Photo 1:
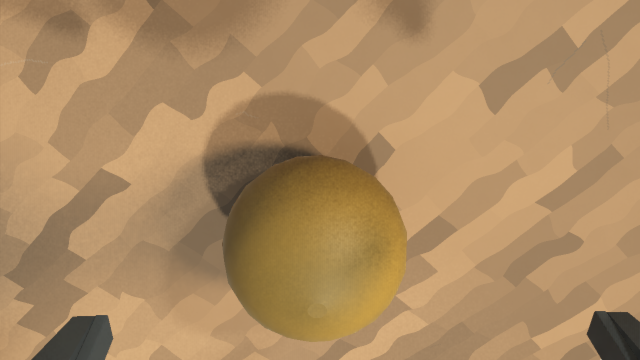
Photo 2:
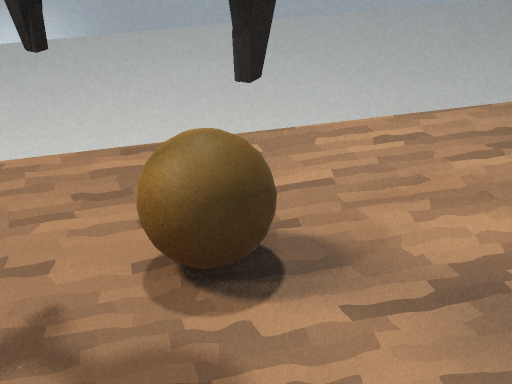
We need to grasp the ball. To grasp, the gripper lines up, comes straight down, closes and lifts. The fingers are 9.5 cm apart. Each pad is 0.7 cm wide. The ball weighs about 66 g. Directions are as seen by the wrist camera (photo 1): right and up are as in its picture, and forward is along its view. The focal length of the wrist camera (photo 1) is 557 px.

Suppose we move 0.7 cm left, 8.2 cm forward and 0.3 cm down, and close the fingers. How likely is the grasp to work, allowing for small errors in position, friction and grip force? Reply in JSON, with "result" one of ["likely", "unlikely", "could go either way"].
{"result": "could go either way"}

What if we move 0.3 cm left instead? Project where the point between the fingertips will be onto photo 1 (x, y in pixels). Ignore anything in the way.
(340, 323)

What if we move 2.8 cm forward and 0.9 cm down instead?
(346, 332)

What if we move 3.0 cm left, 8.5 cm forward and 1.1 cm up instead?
(252, 229)
